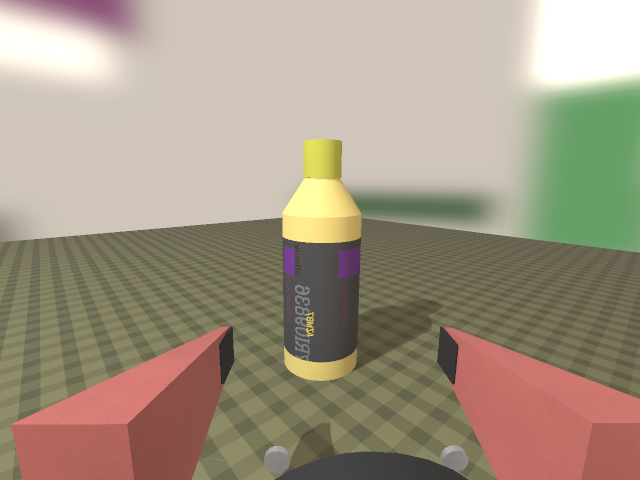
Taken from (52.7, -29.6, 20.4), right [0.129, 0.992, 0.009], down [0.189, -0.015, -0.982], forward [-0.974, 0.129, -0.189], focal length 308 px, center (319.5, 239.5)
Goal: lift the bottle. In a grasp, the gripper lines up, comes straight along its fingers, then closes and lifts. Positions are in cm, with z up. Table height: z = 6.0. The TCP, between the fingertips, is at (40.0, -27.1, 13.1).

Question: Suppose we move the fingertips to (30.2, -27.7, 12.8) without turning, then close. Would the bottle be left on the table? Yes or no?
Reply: No

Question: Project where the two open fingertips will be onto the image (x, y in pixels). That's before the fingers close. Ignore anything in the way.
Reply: (245, 282) and (367, 282)

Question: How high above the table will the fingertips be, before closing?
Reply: 6.8 cm

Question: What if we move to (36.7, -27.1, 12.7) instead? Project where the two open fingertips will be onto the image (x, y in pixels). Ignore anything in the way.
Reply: (242, 320) and (408, 321)

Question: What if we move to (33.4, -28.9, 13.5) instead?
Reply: (220, 286) and (364, 287)

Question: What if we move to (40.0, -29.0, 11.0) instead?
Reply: (195, 387) and (397, 387)

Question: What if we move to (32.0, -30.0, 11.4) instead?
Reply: (209, 309) and (342, 310)

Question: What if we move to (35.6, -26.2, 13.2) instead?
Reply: (261, 303) and (417, 304)

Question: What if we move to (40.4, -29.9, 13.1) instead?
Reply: (165, 353) and (382, 353)

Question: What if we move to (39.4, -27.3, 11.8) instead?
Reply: (232, 362) and (427, 362)

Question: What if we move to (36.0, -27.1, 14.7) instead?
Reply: (242, 282) and (405, 283)
